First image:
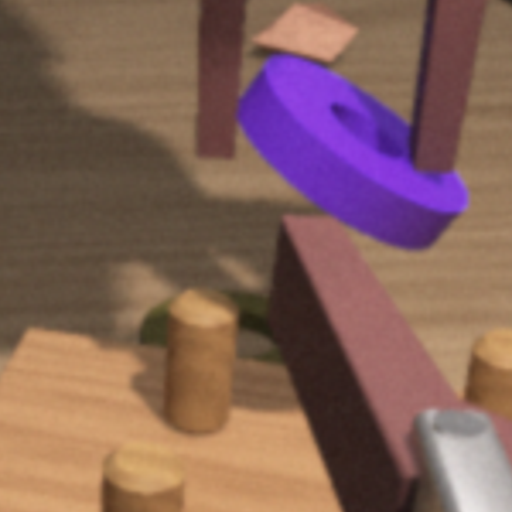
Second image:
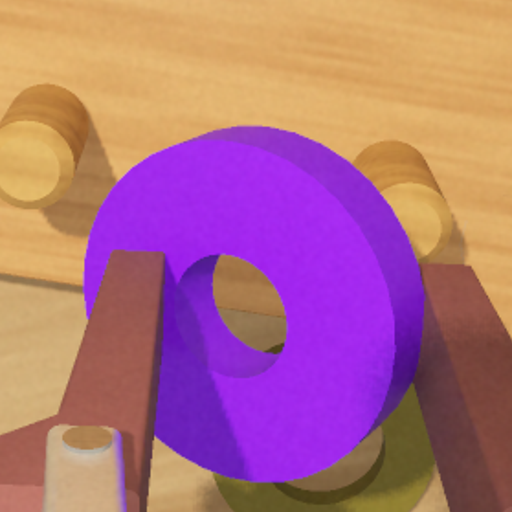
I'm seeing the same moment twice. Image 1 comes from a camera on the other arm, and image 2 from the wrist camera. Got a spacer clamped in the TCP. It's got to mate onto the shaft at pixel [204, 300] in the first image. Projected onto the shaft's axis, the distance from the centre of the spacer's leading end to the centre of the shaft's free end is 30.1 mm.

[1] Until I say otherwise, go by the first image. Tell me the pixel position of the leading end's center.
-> (335, 170)
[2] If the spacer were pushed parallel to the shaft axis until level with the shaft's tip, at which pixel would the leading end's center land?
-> (319, 309)
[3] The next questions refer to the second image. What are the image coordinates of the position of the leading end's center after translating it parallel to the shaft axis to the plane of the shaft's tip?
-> (260, 223)
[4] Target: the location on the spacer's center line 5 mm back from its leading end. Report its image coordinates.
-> (247, 306)
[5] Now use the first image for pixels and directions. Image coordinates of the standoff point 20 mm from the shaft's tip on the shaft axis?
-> (210, 210)
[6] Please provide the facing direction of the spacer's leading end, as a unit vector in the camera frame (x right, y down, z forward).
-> [-0.49, 0.73, 0.48]
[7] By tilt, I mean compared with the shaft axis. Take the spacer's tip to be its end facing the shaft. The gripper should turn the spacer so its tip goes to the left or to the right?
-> So the tip goes to the right.
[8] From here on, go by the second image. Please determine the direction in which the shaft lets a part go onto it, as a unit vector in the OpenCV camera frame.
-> [0.01, -0.38, 0.92]
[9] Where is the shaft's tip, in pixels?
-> (408, 230)
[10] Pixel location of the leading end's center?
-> (265, 294)
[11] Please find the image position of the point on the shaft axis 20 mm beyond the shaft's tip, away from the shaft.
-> (426, 276)
